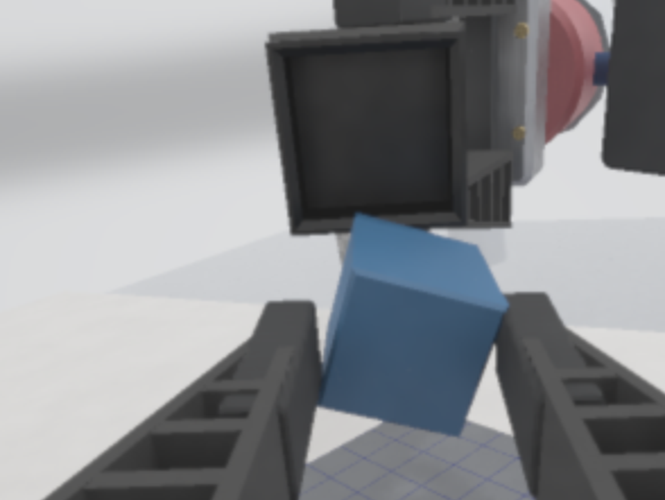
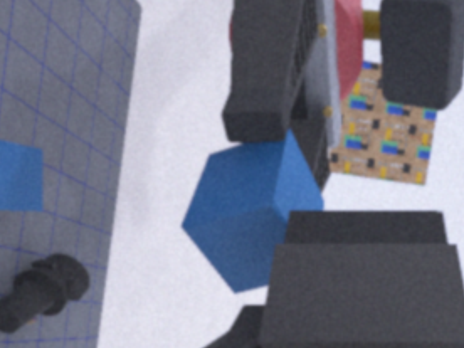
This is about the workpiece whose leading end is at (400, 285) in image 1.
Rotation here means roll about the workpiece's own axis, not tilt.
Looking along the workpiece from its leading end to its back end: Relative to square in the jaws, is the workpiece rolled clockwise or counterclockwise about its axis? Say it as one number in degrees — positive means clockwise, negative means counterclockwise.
-18
